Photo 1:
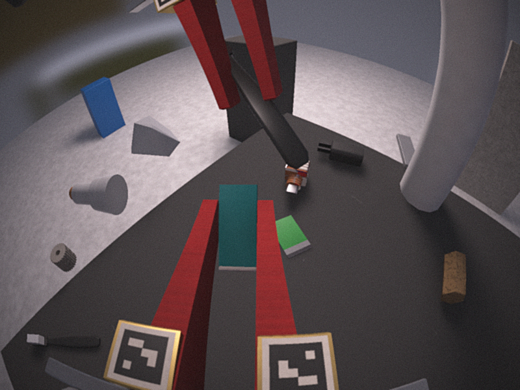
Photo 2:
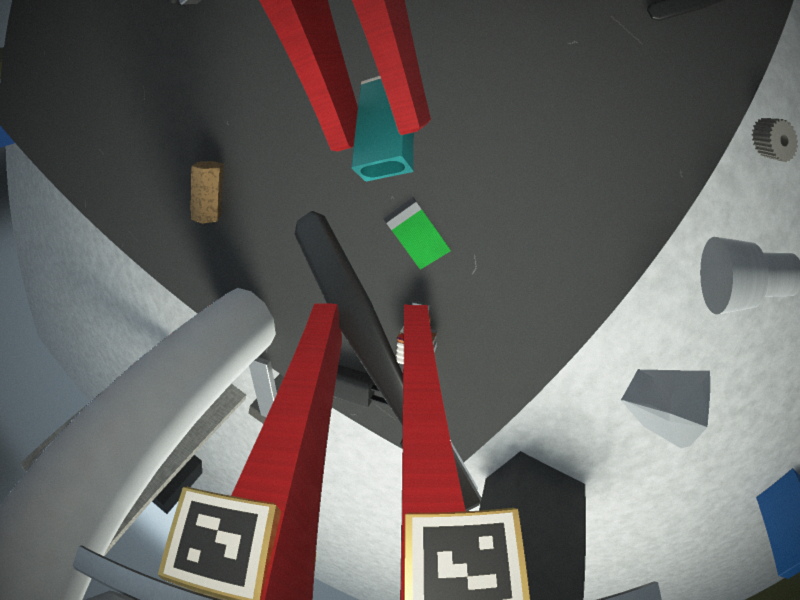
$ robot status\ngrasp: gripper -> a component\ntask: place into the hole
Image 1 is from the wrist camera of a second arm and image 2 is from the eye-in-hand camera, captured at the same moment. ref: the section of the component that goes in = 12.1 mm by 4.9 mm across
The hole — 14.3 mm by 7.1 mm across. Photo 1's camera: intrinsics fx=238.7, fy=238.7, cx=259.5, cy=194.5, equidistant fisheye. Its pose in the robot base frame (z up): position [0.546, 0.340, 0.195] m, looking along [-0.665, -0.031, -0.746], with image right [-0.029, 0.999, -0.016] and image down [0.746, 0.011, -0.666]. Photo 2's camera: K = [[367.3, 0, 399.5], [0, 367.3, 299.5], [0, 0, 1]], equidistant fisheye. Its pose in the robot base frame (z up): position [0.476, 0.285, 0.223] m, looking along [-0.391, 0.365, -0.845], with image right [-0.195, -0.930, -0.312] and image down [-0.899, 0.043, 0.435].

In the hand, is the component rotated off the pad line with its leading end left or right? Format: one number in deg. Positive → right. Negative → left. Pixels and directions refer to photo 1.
29.2
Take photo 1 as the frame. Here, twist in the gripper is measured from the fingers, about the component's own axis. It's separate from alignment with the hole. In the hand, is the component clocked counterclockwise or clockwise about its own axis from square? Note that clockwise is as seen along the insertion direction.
counterclockwise
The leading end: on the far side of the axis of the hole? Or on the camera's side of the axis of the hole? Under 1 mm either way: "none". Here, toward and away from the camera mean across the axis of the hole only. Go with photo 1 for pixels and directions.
far side
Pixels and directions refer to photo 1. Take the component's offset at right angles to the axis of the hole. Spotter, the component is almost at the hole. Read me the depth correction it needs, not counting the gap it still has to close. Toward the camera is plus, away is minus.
+4 mm
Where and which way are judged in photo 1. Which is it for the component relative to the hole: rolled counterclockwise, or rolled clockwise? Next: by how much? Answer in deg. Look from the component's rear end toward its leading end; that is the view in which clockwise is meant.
clockwise, 9.5°
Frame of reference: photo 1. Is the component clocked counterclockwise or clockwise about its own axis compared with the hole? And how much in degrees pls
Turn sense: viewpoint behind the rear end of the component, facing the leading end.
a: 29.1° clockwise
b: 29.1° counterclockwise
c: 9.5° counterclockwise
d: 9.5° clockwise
d
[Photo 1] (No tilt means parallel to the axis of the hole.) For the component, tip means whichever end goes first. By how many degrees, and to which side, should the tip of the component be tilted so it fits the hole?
31.7° to the left
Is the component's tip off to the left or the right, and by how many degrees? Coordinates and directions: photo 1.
The right, 31.7°
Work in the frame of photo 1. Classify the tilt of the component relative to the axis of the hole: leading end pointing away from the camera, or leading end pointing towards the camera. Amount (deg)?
towards, 1.0°
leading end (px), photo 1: (302, 165)
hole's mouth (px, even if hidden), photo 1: (239, 185)
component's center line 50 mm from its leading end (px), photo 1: (249, 88)
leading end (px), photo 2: (305, 217)
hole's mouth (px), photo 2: (382, 169)
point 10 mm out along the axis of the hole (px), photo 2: (380, 197)
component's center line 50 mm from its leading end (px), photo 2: (371, 345)
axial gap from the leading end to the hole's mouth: 10 mm
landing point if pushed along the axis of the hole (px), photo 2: (309, 191)
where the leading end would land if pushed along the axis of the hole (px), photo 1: (302, 187)
